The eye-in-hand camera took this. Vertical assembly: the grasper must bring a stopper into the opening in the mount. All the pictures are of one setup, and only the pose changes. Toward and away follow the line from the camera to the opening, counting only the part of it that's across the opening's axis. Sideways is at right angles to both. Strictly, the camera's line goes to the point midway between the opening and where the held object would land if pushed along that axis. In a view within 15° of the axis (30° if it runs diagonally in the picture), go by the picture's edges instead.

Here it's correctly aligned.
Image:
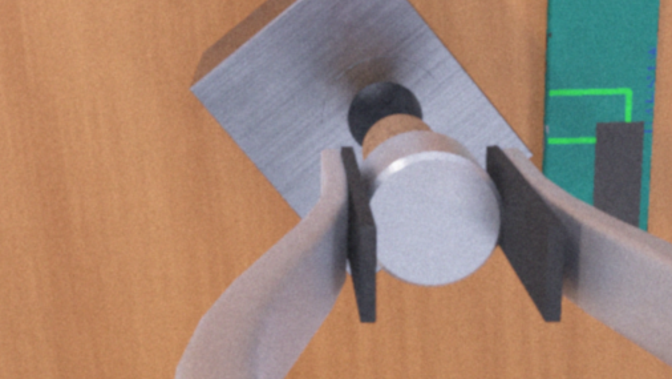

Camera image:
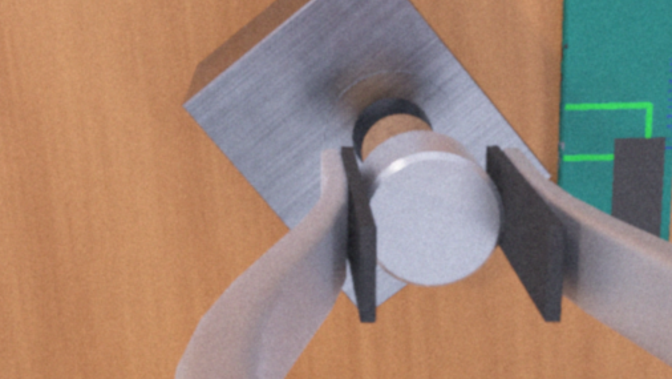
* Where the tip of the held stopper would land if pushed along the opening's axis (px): (393, 136)
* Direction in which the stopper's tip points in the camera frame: [0.03, -0.18, 0.98]

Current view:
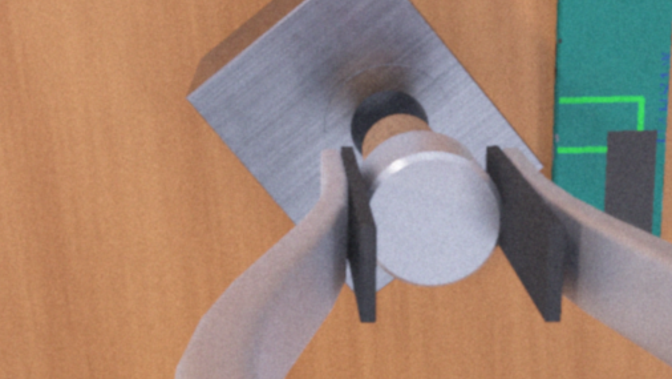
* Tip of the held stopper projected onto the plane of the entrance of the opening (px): (390, 128)
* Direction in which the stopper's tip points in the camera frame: [0.03, -0.18, 0.98]

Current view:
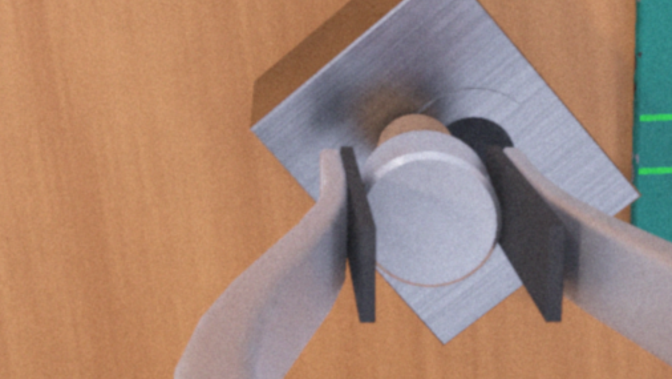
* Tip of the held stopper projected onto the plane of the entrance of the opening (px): (415, 149)
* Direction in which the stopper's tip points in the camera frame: [0.13, -0.18, 0.97]

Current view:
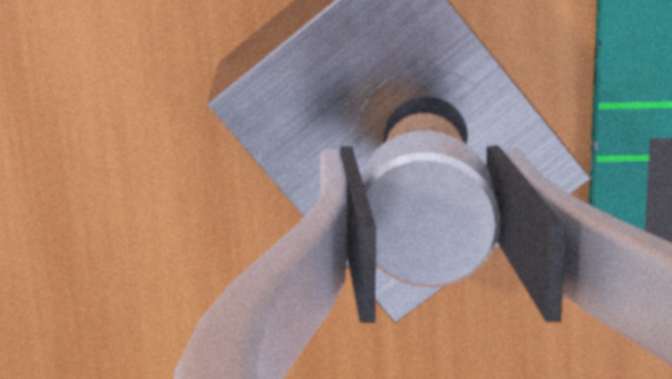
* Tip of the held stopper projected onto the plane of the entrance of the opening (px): (421, 144)
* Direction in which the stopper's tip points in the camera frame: [0.18, -0.19, 0.96]

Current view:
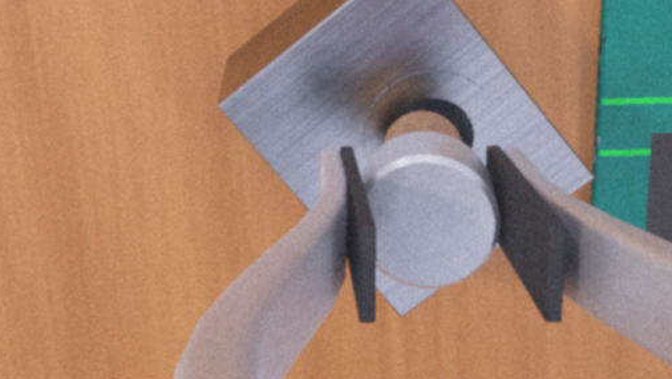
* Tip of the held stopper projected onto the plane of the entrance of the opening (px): (417, 136)
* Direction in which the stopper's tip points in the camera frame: [0.17, -0.21, 0.96]

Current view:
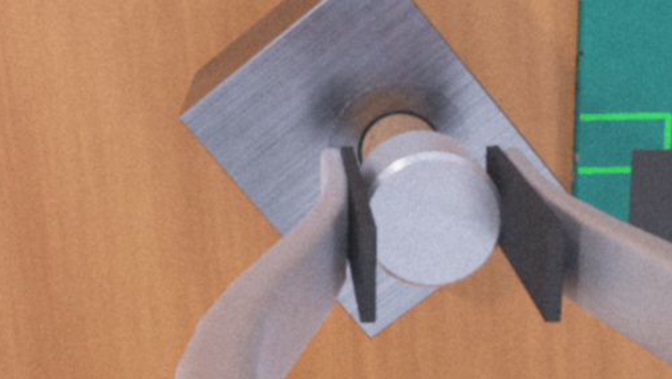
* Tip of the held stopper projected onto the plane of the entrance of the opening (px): (400, 151)
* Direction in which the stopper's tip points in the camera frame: [0.03, -0.18, 0.98]

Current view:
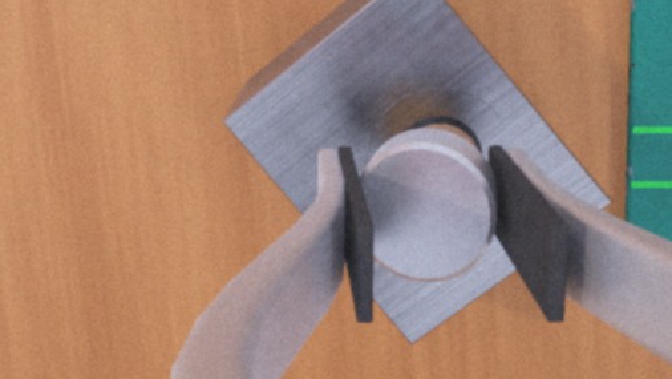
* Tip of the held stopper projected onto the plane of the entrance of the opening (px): (439, 157)
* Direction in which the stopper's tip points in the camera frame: [0.29, -0.10, 0.95]
